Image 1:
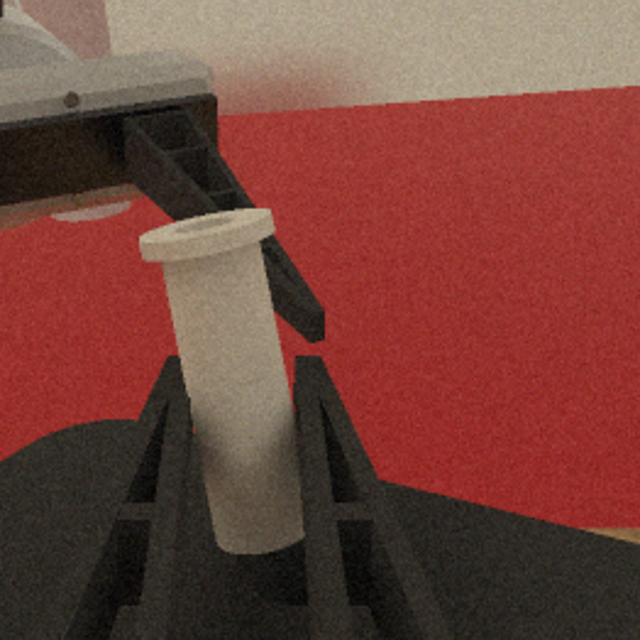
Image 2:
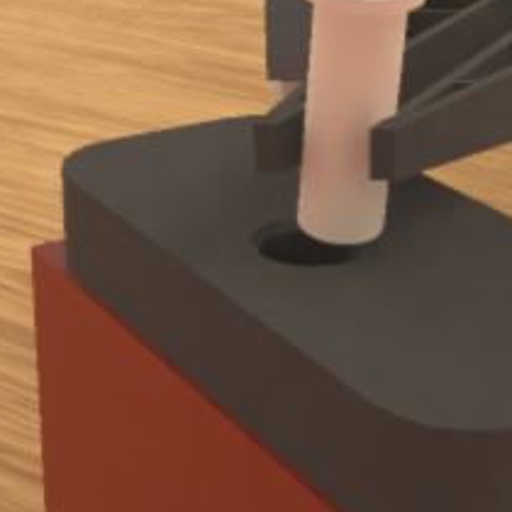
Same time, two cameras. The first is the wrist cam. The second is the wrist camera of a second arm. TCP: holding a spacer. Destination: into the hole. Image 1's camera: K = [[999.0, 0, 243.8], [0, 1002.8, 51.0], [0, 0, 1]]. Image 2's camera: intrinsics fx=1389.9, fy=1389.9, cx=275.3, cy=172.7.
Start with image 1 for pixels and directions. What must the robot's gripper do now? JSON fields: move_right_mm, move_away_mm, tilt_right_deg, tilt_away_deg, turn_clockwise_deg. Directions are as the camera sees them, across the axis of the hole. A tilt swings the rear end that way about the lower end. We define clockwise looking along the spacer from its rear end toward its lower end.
{"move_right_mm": 4.2, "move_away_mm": -0.3, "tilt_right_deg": 6, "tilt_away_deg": -7, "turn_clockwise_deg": 0}
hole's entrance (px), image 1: (307, 557)
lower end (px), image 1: (265, 528)
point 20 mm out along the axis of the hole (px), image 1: (289, 379)
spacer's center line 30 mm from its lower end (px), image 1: (210, 252)
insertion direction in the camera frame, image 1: [0.10, 0.99, 0.10]
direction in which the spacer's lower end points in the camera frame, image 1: [0.20, 0.98, -0.02]
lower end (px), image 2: (340, 220)
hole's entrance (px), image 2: (309, 241)
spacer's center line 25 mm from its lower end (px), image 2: (357, 38)
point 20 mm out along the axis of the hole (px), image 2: (313, 91)
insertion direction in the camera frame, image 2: [-0.01, 0.93, 0.36]
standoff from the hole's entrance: 4 mm
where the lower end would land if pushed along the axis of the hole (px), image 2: (339, 247)
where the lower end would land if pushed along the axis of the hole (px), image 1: (268, 560)

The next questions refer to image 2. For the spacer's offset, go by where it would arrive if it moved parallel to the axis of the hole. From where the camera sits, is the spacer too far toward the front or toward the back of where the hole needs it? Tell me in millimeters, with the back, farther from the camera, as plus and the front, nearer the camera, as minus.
-2 mm
